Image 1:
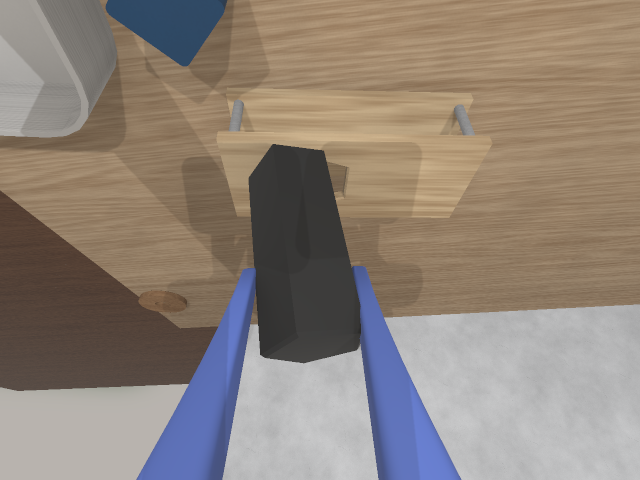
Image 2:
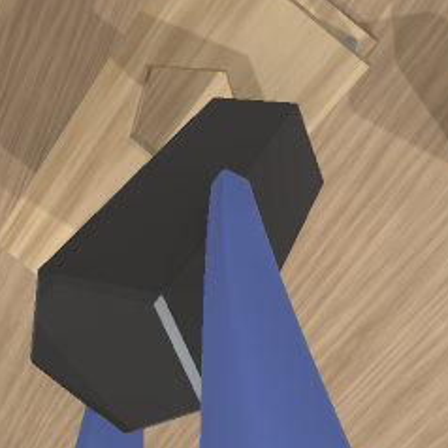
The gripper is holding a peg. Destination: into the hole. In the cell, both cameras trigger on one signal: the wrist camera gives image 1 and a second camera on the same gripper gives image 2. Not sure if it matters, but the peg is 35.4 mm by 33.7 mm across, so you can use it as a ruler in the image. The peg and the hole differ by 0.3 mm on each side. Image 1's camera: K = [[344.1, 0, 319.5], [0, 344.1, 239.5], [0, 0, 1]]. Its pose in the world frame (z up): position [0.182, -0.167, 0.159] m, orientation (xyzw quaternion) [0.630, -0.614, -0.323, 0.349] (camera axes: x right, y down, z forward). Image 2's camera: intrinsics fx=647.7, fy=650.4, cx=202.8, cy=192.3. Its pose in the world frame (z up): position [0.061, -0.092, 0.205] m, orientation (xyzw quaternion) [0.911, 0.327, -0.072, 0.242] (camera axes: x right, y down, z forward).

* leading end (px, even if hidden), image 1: [290, 170]
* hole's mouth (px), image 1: [315, 183]
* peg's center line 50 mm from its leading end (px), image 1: [305, 269]
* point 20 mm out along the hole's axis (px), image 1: [316, 214]
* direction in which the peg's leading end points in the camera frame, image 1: [-0.16, -0.84, 0.52]
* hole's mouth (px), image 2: [185, 124]
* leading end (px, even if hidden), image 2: [258, 153]
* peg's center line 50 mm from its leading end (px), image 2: [180, 260]
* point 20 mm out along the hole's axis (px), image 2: [161, 148]
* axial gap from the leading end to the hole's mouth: 11.0 mm
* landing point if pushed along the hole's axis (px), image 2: [266, 139]
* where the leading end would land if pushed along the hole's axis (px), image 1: [290, 153]

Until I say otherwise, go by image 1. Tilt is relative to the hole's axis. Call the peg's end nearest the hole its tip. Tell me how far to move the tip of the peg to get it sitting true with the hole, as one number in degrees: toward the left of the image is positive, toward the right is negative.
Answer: -8°

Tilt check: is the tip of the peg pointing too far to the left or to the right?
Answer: left

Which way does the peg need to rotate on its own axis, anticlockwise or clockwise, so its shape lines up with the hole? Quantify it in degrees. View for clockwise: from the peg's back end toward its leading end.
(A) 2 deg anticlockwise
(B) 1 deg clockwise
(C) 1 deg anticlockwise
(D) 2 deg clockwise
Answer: D

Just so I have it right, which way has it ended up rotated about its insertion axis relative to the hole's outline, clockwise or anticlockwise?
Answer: Anticlockwise

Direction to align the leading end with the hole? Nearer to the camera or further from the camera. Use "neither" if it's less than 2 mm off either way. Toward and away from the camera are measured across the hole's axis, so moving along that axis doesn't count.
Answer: further

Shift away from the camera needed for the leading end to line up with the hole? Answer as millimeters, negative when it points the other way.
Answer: +20.1

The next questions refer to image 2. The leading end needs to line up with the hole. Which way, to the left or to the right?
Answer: left

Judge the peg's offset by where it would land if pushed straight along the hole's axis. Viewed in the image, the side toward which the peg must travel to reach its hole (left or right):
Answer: Left

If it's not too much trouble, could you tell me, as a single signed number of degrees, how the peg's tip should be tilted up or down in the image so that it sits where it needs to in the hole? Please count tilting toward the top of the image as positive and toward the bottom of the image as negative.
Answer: -6°

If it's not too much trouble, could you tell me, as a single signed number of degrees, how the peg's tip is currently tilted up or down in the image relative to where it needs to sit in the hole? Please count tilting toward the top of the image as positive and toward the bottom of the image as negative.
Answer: +6°
